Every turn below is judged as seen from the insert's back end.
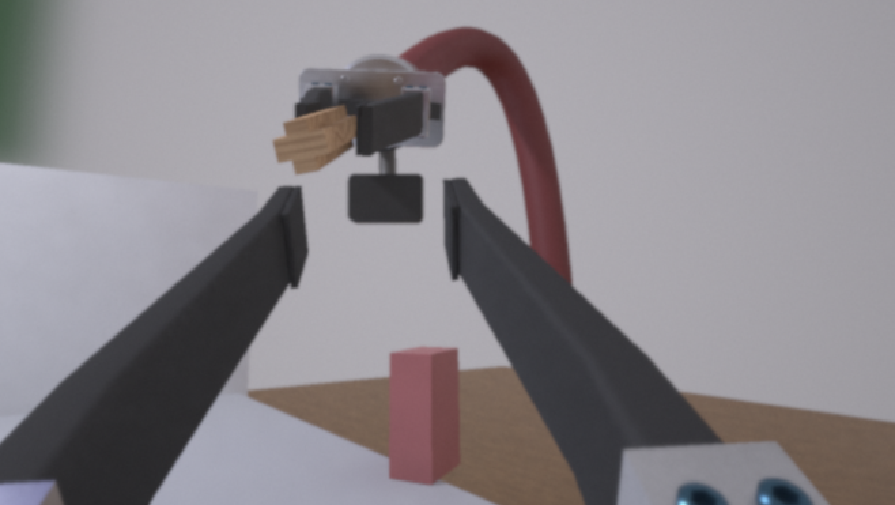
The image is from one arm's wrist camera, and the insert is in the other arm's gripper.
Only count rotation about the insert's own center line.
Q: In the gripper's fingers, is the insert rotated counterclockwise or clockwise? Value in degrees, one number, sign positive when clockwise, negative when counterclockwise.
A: 13
